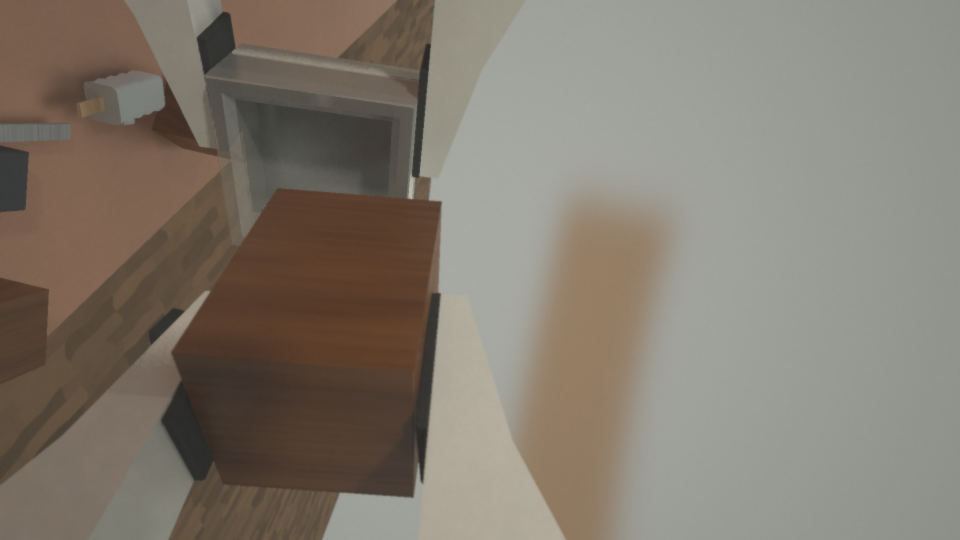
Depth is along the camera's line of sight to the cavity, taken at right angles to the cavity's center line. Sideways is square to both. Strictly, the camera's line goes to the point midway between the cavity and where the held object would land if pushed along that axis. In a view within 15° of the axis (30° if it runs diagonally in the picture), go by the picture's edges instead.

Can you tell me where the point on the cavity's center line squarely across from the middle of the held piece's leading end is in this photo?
[288, 237]
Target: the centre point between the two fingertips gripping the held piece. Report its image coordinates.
[343, 320]
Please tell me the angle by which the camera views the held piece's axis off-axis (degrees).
39 degrees
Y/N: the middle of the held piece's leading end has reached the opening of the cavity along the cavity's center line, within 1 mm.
No
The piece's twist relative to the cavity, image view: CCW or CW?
CCW
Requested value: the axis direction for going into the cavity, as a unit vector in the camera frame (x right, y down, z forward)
[0.01, -0.62, 0.79]
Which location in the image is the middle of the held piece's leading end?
[364, 259]
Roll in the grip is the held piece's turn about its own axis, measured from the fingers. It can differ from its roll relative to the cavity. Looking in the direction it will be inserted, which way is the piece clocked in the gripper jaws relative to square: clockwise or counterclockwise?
Clockwise
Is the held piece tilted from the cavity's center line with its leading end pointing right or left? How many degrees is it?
Right, 2 degrees
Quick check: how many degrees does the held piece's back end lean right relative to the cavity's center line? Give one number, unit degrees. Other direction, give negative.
-2
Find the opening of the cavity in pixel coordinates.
[315, 182]
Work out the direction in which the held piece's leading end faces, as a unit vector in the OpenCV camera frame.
[0.03, -0.61, 0.79]
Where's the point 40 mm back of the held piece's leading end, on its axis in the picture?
[314, 410]
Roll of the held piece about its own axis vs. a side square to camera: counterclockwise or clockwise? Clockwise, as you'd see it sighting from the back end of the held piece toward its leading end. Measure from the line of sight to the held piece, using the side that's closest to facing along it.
Counterclockwise
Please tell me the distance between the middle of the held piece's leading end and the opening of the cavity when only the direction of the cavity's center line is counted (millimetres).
23.5 mm
